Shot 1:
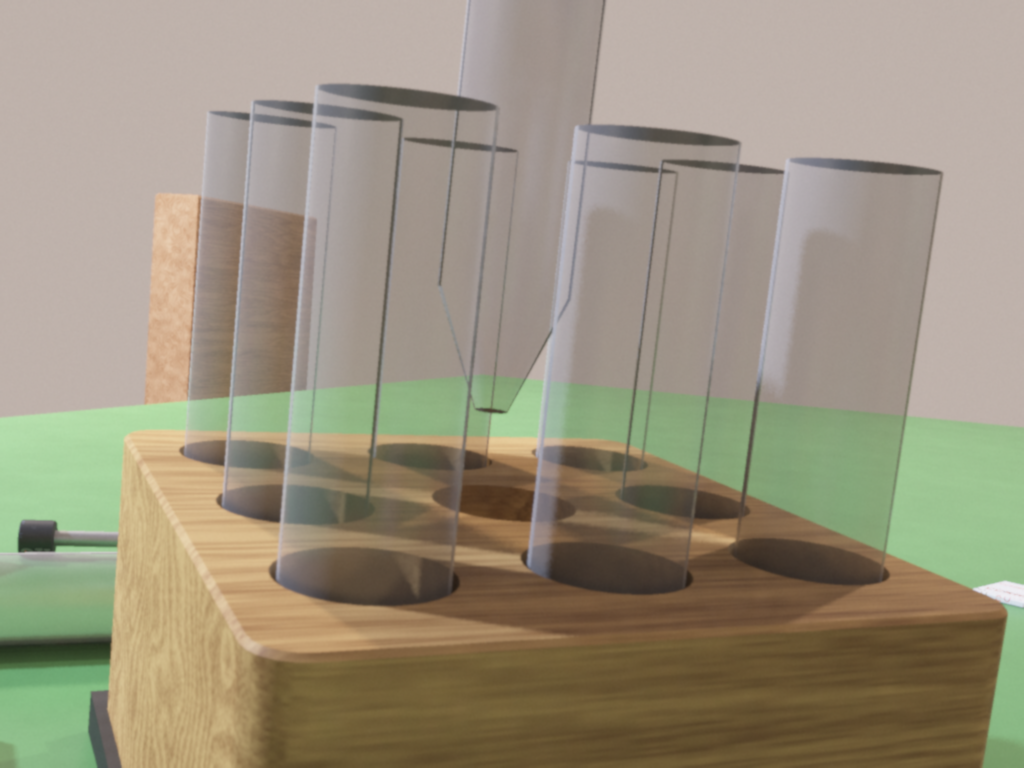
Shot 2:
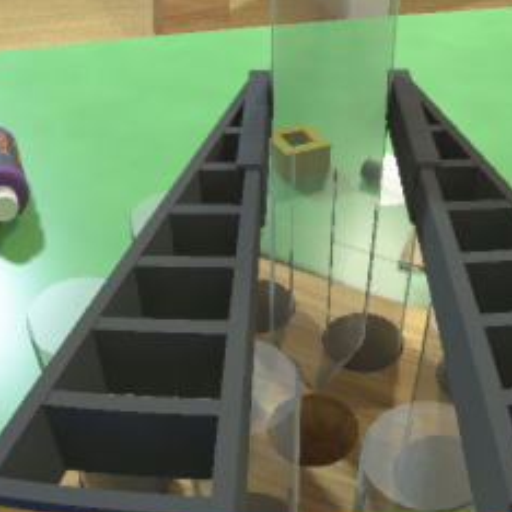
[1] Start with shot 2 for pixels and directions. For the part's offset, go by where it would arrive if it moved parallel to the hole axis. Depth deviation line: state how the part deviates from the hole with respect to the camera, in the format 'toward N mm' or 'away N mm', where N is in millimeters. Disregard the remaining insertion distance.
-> away 5.7 mm
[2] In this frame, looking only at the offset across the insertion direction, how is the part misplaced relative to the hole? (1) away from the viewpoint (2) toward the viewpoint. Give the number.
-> 1
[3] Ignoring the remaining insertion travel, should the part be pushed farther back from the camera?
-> No.
